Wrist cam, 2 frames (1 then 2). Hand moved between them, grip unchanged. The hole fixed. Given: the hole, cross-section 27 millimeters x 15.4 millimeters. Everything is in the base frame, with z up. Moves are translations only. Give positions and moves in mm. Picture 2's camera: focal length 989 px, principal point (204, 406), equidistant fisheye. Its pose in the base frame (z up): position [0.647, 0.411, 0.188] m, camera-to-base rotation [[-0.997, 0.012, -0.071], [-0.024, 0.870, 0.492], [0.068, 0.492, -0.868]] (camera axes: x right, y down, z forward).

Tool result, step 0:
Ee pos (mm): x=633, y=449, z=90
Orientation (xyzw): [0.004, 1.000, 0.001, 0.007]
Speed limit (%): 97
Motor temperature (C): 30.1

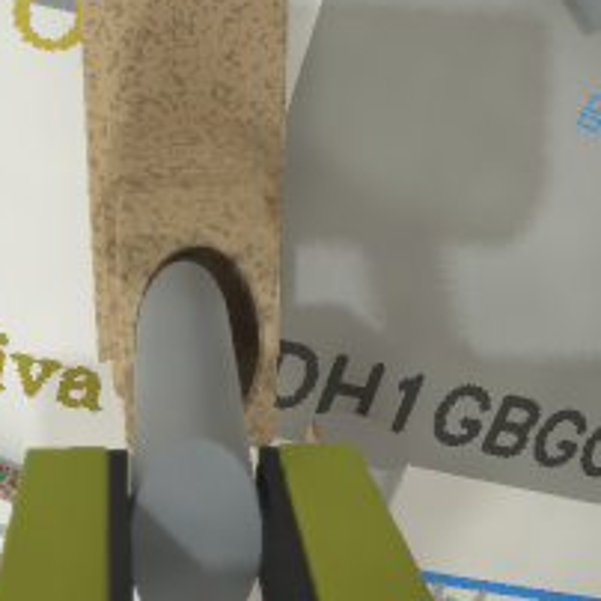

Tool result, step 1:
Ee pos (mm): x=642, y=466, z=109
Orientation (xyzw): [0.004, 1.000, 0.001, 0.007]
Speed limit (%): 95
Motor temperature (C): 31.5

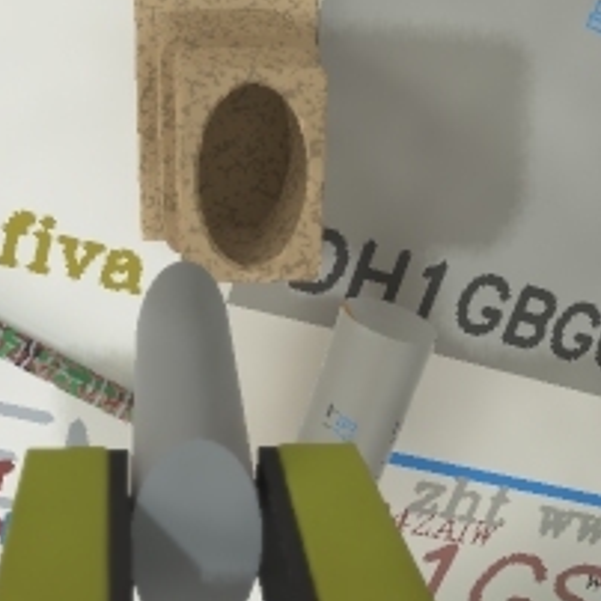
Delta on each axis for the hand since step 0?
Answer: x=9, y=17, z=19

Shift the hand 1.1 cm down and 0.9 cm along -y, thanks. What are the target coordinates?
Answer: x=642, y=457, z=98
